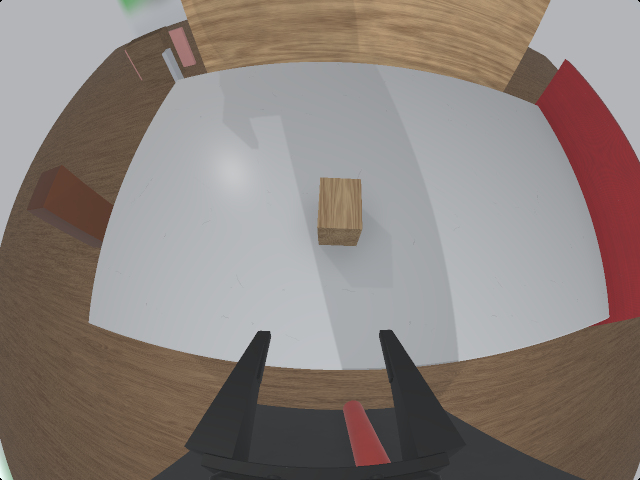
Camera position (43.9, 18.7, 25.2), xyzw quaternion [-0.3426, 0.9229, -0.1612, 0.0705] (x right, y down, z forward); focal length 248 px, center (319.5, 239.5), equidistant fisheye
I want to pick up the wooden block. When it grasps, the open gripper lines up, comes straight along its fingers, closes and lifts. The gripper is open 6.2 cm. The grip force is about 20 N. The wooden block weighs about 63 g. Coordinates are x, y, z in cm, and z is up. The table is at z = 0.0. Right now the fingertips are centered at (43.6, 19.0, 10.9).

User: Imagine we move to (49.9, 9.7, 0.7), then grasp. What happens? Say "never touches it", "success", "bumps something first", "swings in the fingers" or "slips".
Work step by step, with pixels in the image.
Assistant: Open fingertips: (308, 225) and (365, 224)
Their height above the table: 0.7 cm
Way in: clear.
The fingers overlap it by 3.4 cm from their tips.
Width at the pads: 4.1 cm
Once gripped, the pads press on it head-on.
Weight: about 63 g
Center of mass: (339, 213)
The pads can hold that.
Answer: success

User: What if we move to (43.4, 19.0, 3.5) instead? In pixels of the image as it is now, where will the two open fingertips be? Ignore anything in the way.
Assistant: (290, 333) and (362, 332)

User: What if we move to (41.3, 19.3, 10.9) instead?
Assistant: (298, 364) and (405, 359)

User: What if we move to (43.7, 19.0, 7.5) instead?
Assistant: (280, 331) and (367, 331)
